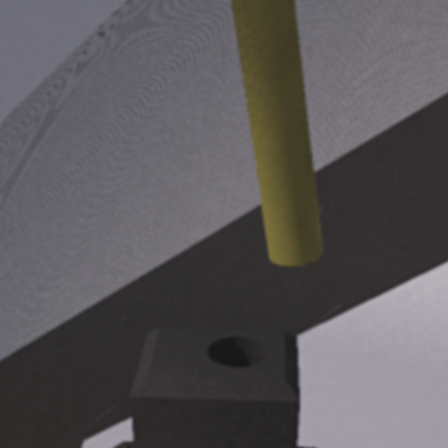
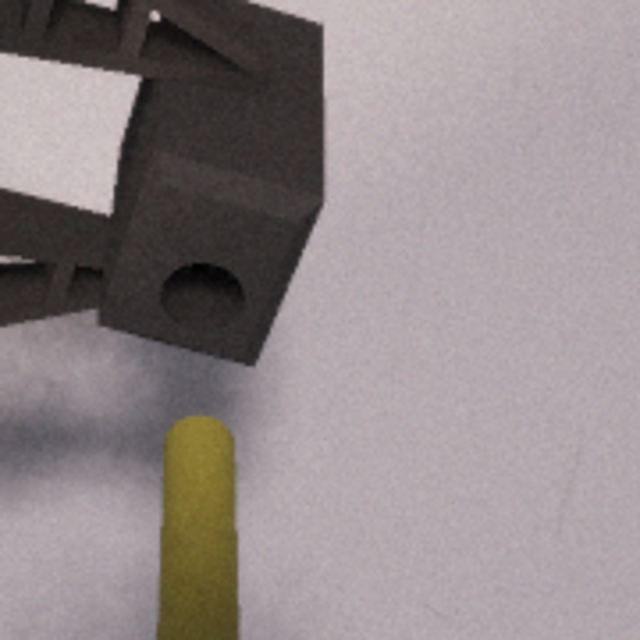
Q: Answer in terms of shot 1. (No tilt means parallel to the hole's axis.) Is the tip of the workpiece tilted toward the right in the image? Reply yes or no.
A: yes
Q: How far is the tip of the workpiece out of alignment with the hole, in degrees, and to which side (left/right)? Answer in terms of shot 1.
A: 9.8 degrees, right
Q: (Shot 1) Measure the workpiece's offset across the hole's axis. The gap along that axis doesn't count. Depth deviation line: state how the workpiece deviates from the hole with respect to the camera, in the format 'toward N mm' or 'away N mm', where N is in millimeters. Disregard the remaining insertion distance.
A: away 2.7 mm
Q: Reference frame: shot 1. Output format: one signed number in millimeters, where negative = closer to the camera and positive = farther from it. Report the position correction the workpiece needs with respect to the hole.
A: -2.7
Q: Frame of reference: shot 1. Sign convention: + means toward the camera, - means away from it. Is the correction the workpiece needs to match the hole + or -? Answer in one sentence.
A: The correction is +.
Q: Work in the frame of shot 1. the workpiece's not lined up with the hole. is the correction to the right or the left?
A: to the left
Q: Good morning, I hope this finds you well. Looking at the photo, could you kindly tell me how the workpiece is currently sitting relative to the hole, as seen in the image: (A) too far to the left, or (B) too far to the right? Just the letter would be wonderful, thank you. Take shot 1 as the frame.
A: B
